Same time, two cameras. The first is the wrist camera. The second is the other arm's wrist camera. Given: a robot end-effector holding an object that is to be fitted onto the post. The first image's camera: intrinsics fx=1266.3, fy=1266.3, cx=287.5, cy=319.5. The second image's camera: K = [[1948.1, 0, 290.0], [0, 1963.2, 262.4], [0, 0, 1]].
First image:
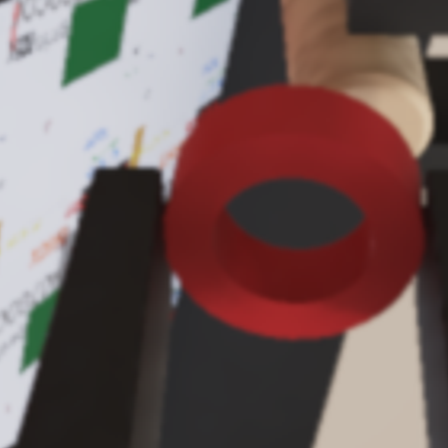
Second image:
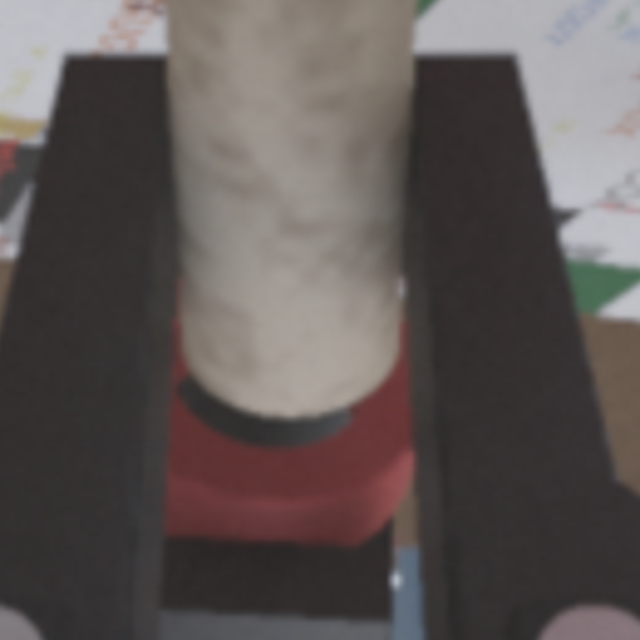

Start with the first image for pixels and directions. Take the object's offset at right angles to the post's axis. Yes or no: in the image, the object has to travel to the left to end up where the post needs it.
No

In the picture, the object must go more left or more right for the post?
More right

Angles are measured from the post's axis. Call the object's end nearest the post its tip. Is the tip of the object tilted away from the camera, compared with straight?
Yes

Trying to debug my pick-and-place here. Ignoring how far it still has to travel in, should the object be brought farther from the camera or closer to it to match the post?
Farther

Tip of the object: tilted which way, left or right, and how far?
5.2° to the right
